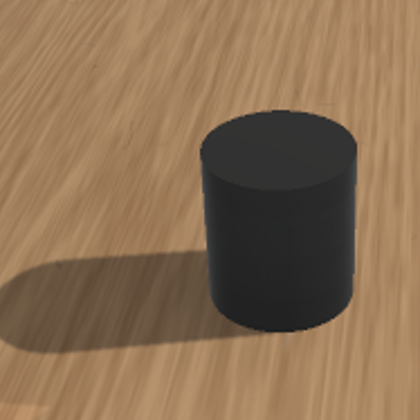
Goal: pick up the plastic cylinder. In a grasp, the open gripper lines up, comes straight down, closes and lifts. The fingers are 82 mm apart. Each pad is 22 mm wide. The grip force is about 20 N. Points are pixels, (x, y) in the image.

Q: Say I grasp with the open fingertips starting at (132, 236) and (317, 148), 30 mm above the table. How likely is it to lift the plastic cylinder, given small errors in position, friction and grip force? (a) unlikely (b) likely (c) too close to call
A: c
